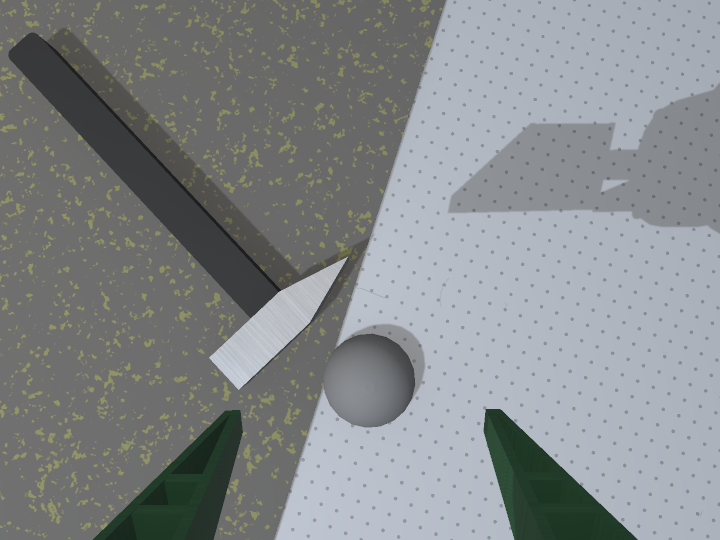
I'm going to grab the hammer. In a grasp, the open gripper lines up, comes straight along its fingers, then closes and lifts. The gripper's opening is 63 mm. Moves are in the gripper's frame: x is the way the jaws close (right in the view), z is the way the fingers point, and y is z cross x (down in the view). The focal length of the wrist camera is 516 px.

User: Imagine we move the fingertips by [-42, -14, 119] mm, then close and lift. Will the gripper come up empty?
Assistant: Yes.
